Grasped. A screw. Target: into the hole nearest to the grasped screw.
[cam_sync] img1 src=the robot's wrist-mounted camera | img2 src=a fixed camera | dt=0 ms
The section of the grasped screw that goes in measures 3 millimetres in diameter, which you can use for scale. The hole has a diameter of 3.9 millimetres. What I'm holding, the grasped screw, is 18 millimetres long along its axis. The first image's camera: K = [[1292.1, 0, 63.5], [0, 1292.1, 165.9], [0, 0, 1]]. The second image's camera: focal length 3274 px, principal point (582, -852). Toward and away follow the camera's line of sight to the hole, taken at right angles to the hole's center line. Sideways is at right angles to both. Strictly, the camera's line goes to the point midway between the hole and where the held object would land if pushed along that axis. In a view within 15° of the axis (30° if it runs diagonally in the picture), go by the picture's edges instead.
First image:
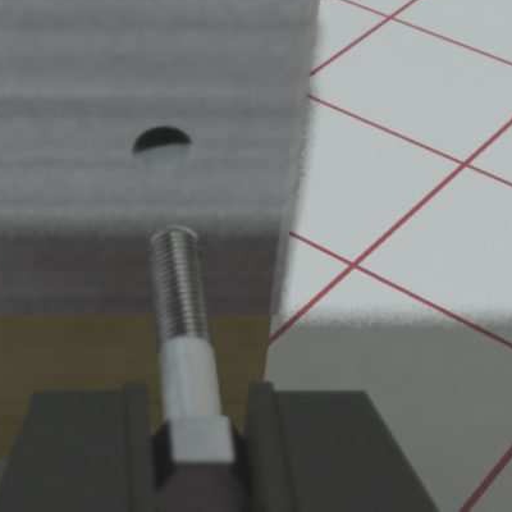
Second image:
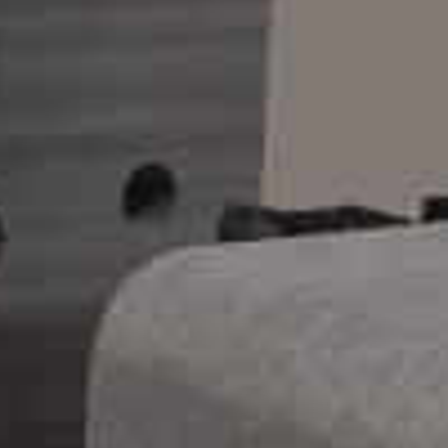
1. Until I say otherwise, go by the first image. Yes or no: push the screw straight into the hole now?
Yes. It's lined up and straight, so slide it straight in.
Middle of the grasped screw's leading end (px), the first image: (174, 244)
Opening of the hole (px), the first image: (162, 151)
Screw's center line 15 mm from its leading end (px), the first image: (195, 441)
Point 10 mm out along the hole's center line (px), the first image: (173, 253)
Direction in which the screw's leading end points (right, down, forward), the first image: [0.00, -0.59, 0.80]
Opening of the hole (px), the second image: (149, 197)
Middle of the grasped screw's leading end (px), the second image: (235, 225)
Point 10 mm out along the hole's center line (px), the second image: (245, 223)
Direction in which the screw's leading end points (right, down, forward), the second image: [-0.65, 0.09, 0.75]
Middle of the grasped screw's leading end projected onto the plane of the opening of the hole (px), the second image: (151, 201)
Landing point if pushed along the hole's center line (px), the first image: (164, 155)
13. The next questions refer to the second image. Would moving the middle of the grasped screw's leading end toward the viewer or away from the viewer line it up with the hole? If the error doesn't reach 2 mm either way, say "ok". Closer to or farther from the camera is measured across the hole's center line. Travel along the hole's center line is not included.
ok
